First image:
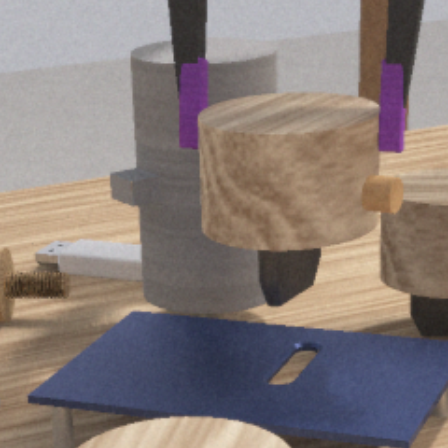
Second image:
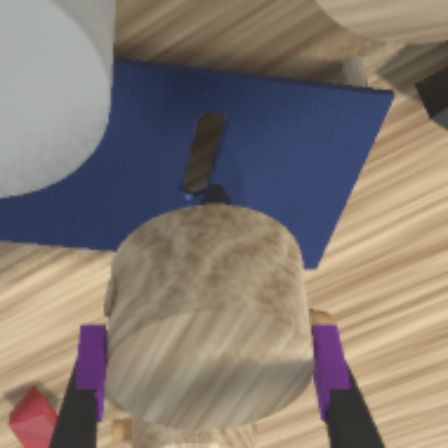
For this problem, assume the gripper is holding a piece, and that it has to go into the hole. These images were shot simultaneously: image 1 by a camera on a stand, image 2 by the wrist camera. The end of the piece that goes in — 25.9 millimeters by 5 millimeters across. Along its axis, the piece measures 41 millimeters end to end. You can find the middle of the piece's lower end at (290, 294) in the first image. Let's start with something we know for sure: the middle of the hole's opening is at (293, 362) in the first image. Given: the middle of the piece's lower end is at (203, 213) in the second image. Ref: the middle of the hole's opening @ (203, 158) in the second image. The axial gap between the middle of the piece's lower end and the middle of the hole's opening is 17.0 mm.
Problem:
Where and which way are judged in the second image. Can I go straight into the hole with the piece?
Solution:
No. Twist the piece 9 degrees counterclockwise, as seen from its back end. Then guide it straight in.
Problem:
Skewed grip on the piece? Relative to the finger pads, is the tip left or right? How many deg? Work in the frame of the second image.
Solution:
0 degrees
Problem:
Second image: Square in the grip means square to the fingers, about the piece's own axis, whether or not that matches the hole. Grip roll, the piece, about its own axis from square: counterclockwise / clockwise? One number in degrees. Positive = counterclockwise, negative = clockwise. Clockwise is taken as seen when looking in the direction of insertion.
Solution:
-17
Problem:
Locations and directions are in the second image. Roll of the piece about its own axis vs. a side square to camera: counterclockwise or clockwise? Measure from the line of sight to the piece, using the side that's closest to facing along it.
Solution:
Clockwise
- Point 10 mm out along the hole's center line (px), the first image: (293, 322)
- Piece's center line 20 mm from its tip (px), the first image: (290, 209)
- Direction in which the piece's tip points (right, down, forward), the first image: [0.03, 0.88, 0.48]
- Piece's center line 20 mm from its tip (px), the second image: (205, 286)
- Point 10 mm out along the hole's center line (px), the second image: (204, 189)
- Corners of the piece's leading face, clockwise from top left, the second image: (209, 183), (226, 186), (197, 242), (181, 238)
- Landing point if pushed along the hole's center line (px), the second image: (201, 159)
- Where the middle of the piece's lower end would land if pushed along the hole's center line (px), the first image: (291, 362)
